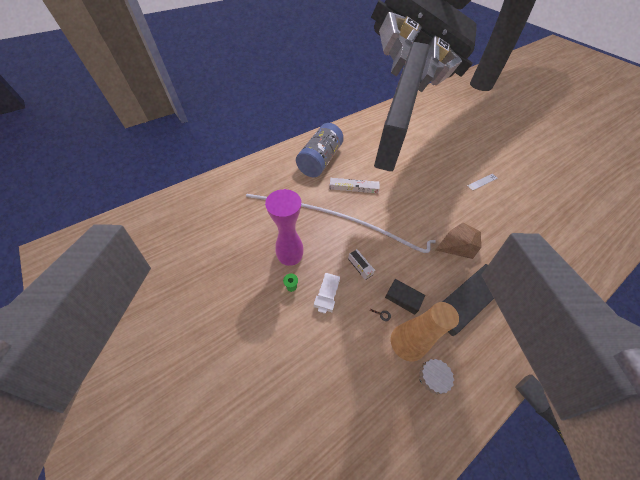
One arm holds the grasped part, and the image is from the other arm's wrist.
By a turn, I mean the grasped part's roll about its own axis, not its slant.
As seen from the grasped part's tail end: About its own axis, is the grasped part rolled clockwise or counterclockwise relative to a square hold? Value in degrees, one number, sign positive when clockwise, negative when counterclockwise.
20
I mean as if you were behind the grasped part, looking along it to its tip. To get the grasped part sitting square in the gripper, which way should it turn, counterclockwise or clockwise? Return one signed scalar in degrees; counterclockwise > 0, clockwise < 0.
20
